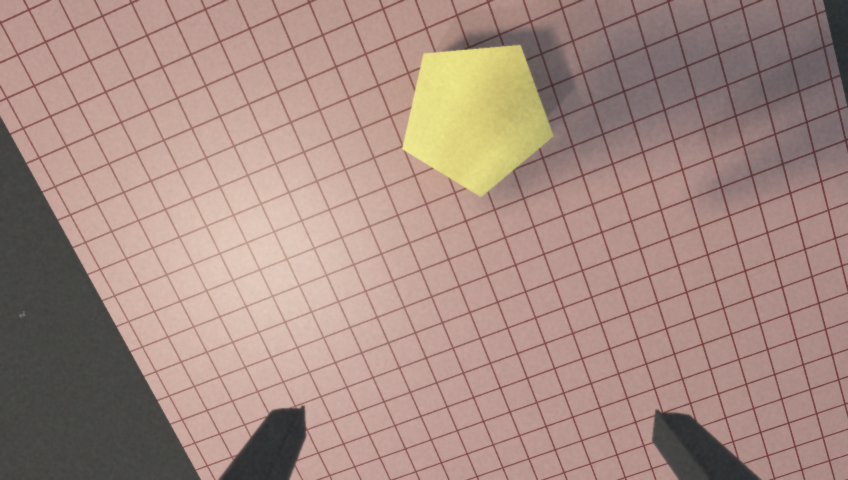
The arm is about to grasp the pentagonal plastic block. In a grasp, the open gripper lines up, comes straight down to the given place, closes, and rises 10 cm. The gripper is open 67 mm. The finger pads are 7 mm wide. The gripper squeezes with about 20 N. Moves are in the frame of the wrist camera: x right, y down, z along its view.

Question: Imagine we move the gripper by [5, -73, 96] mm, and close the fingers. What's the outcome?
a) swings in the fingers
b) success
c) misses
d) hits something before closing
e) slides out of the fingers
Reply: b

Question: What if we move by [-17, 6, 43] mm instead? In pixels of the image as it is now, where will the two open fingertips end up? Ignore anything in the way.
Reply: [276, 392] and [522, 395]

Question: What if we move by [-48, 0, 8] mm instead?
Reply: [84, 408] and [406, 412]

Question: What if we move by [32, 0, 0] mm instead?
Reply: [470, 420] and [819, 425]

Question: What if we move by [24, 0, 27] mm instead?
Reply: [427, 385] and [705, 388]

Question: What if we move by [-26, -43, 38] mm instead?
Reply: [239, 211] and [493, 213]

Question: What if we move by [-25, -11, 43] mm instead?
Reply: [250, 328] and [495, 331]
